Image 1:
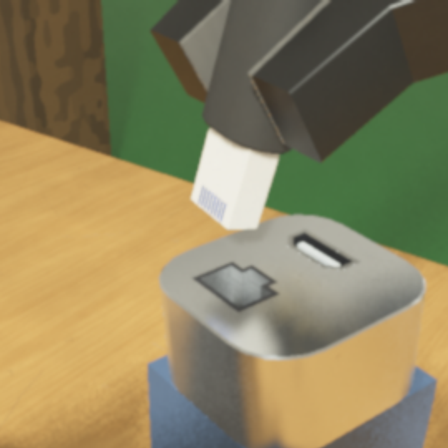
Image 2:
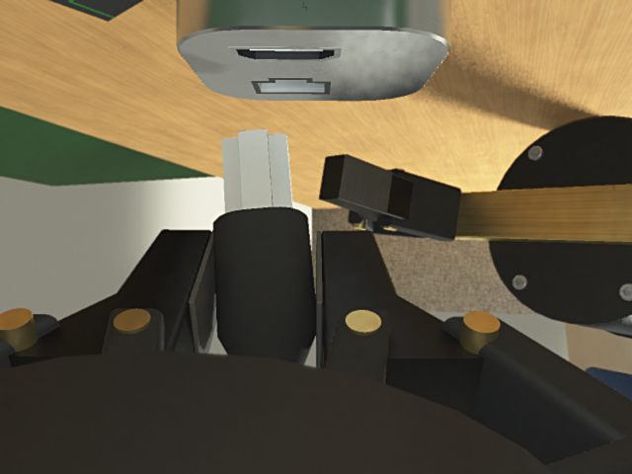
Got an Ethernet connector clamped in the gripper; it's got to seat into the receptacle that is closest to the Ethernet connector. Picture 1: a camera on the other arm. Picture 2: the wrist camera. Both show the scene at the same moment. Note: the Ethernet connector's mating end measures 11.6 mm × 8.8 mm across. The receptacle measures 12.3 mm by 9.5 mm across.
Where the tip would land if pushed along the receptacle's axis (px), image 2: [256, 84]
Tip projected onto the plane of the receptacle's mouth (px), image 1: [225, 266]
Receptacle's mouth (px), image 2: [292, 87]
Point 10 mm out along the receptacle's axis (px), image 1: [233, 237]
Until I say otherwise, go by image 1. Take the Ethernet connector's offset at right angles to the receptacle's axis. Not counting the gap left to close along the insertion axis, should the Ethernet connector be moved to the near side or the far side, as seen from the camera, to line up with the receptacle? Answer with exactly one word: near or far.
near
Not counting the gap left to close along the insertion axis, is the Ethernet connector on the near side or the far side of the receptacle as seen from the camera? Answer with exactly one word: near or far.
far
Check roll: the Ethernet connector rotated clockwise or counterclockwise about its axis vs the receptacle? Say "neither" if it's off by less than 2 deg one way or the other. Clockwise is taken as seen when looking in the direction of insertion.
neither
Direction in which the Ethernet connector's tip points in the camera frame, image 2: [-0.09, -0.95, 0.29]
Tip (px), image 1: [223, 214]
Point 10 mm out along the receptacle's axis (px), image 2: [291, 140]
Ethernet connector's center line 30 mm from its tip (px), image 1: [271, 45]
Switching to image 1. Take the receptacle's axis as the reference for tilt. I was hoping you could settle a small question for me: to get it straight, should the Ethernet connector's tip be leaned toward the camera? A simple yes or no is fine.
No
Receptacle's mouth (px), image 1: [235, 286]
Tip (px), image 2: [255, 143]
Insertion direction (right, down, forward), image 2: [0.01, -1.00, -0.02]
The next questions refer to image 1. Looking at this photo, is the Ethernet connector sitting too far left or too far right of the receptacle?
It's sitting too far left.
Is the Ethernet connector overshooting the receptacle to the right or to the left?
left
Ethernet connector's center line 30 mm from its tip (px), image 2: [266, 303]
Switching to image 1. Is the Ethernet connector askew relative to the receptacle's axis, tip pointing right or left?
Left
